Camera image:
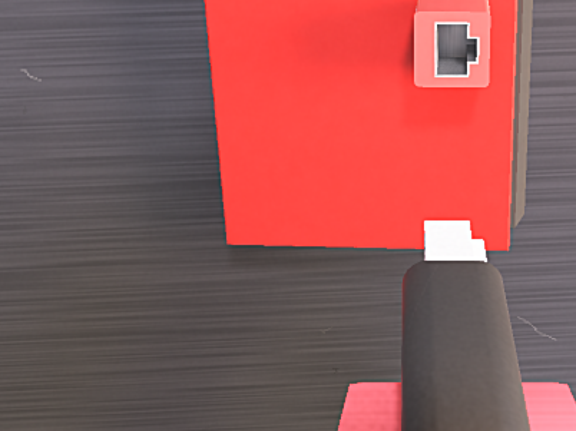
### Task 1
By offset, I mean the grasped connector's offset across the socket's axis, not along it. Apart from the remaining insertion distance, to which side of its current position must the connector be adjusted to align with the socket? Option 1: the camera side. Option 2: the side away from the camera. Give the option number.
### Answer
1

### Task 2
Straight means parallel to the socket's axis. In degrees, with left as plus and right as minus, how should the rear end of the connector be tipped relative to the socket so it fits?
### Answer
+4°

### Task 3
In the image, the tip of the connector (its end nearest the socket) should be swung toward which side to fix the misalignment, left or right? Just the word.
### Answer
right

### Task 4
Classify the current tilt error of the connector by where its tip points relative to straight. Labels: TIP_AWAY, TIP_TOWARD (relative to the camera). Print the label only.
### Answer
TIP_TOWARD

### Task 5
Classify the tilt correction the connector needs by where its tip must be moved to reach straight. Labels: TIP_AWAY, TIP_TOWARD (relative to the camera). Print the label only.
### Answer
TIP_AWAY
